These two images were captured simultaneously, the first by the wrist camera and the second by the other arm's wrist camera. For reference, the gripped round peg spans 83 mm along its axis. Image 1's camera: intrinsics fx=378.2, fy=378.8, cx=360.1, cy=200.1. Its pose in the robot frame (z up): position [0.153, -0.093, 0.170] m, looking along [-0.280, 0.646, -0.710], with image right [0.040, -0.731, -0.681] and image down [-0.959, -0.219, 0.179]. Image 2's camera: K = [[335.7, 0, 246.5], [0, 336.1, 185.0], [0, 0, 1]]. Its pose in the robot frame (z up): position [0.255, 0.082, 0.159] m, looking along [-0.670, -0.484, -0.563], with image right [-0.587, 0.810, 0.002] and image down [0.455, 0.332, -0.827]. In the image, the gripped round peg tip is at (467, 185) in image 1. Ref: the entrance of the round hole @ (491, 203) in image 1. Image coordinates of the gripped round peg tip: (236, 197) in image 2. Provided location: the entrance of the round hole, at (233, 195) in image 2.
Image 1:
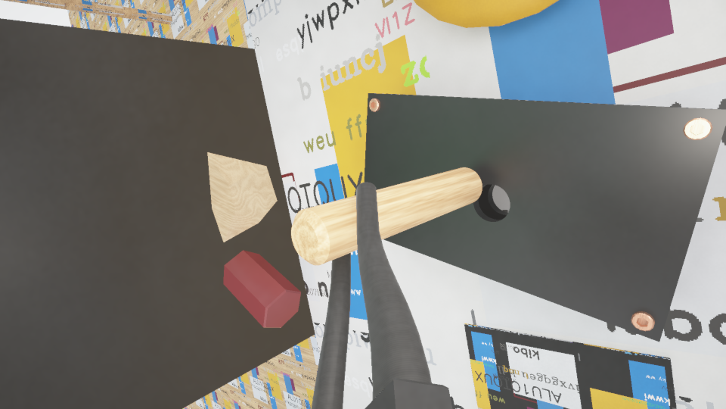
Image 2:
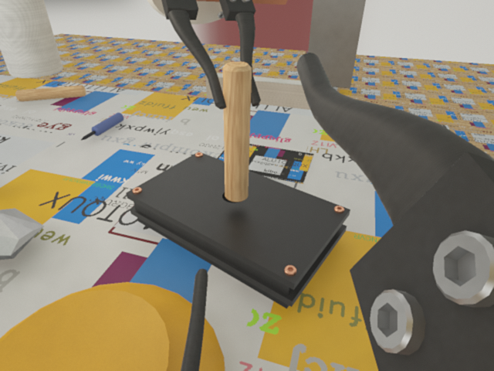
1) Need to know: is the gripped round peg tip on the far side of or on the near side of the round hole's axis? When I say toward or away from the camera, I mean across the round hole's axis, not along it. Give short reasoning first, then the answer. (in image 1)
Image 1: tip at (467, 185), round hole at (491, 203)
Image 2: tip at (236, 197), round hole at (233, 195)
Let g be the gap along the axis, d the offset away from image 1's camera, and s the offset downward in image 1
s ≈ -10.2 mm
In image 1 it looks 5.2 mm out along the axis: 0.45 g + 0.89 d + 0.06 s = 5.2
In image 2 it looks -0.9 mm out along the axis: 0.81 g - 0.08 d + 0.58 s = -0.9
Solving: g = 6.5 mm, d = 3.2 mm
So: Far side

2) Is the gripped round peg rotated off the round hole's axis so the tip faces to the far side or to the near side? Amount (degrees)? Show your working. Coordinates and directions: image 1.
If it were straight, the gripped round peg would be seen about 29° from end-on
It's seen about 30° from end-on
Its rear end leans 30 - 29 = 1° to the far side, so its tip points to the near side
So: Near side, 1 degree
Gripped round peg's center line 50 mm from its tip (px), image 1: (387, 211)
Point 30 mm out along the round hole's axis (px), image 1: (453, 219)
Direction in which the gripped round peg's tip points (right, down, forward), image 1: [0.69, -0.19, 0.70]
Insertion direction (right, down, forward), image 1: [0.68, -0.18, 0.71]
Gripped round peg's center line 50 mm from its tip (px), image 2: (236, 124)
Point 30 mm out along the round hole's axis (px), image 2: (232, 157)
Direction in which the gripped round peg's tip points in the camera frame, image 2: [-0.02, 0.83, 0.56]
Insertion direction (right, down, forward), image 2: [0.00, 0.83, 0.56]
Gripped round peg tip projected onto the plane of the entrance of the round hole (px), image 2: (236, 205)
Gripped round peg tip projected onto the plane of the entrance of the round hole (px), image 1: (474, 182)
